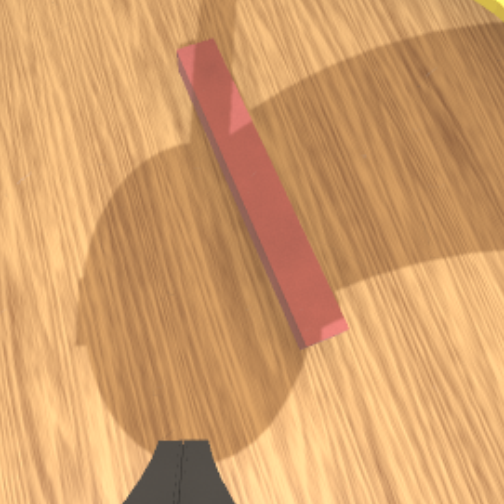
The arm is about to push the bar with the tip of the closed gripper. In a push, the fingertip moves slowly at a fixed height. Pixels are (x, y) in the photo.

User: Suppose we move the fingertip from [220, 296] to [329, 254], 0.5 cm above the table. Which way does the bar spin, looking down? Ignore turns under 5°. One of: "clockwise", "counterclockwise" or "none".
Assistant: counterclockwise
